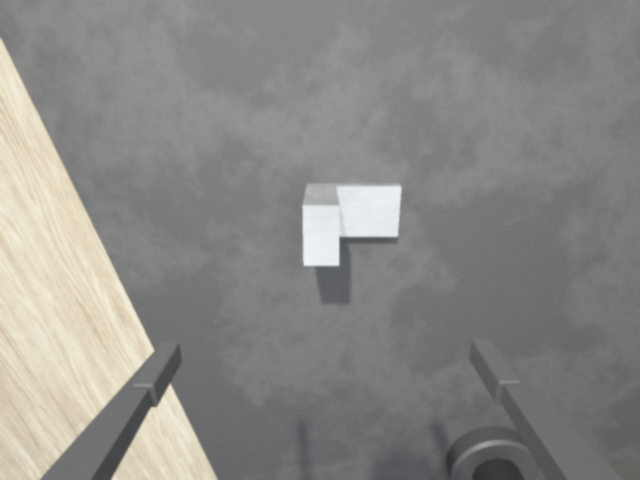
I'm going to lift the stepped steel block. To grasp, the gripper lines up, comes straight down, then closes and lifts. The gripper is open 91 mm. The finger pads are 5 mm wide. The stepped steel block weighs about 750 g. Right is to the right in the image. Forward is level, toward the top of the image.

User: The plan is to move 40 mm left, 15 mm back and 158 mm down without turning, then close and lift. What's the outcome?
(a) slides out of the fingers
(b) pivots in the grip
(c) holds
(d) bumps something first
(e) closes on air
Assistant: d

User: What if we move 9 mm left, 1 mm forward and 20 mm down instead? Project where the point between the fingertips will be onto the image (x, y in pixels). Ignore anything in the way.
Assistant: [300, 313]

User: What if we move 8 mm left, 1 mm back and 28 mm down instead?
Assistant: [304, 309]
